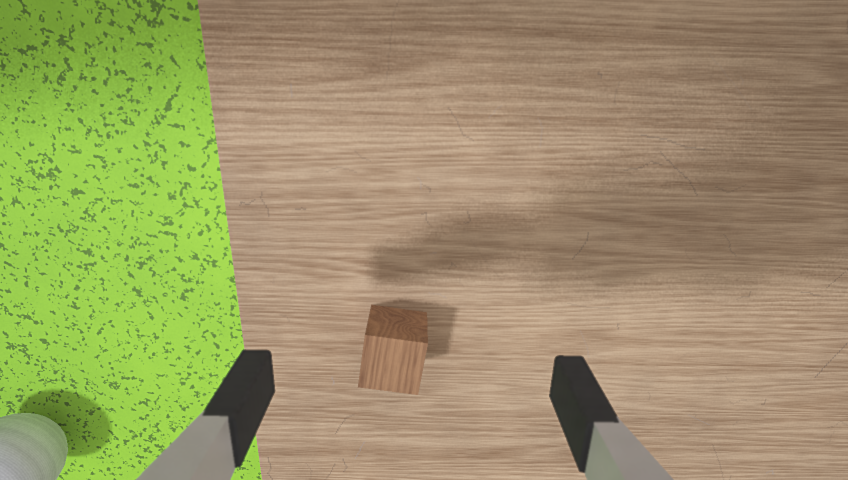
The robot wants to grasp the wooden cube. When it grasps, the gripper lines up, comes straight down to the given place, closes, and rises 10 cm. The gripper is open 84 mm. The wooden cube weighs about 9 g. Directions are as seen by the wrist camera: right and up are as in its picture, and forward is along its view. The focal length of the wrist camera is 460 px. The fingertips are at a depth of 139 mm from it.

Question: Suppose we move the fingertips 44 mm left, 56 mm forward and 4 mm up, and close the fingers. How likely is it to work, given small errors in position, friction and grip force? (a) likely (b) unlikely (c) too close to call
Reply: b

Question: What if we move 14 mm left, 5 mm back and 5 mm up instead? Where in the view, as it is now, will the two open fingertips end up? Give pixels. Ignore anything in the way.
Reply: [219, 357] and [508, 363]

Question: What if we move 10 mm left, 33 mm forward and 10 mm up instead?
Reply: [275, 319] and [499, 324]

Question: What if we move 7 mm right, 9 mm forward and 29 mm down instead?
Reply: [305, 453] and [566, 457]
